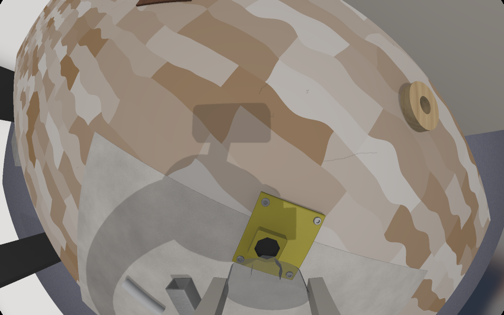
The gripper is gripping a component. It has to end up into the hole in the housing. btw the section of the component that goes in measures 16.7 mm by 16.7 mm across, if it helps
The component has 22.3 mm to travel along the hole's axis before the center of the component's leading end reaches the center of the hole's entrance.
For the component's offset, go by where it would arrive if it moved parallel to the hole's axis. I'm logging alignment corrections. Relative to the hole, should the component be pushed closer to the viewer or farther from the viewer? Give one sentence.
It should be pushed closer to the viewer.
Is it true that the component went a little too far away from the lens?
Yes
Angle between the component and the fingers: 9°
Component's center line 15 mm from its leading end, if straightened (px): (266, 281)
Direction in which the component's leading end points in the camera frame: [0.04, 0.07, 1.00]
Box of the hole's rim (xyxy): [254, 237, 279, 259]
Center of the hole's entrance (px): (267, 248)
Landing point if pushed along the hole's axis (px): (265, 250)
